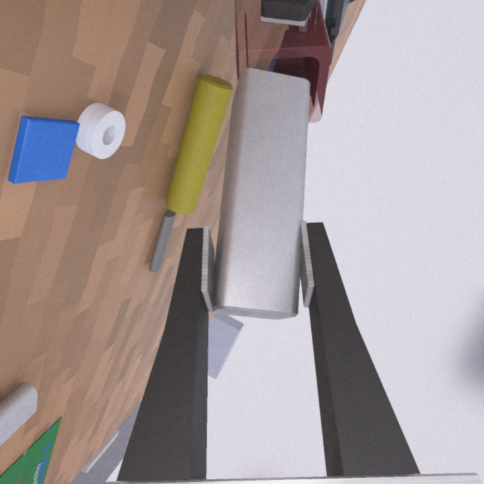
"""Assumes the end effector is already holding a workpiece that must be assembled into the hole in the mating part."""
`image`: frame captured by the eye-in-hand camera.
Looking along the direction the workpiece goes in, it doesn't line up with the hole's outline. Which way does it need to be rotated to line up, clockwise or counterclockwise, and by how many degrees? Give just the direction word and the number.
counterclockwise 14

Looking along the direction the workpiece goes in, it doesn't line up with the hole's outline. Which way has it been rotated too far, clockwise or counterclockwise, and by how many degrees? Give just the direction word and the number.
clockwise 14

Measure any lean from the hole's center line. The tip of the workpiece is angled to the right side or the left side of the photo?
It is angled to the right side.

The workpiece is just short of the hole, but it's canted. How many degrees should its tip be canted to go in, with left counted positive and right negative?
+9°

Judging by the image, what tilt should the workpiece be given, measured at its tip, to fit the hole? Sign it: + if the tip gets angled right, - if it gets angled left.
-9°

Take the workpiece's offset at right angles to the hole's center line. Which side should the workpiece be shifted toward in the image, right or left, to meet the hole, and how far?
Right, 5 mm

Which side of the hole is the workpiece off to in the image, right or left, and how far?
Left, 5 mm

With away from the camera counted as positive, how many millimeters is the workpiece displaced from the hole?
-3 mm

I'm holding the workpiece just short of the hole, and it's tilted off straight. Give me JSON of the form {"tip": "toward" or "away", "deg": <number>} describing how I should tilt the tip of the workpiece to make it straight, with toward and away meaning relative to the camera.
{"tip": "away", "deg": 16}

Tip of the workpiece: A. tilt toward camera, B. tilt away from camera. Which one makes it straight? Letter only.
B

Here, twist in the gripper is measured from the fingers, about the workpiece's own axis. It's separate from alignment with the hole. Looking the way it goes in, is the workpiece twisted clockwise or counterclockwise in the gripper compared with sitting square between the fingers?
It's twisted clockwise in the gripper.

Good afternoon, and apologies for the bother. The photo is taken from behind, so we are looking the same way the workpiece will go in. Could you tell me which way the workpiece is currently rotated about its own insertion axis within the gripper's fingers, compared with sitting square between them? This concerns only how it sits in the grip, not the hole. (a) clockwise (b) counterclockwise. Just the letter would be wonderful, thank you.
a
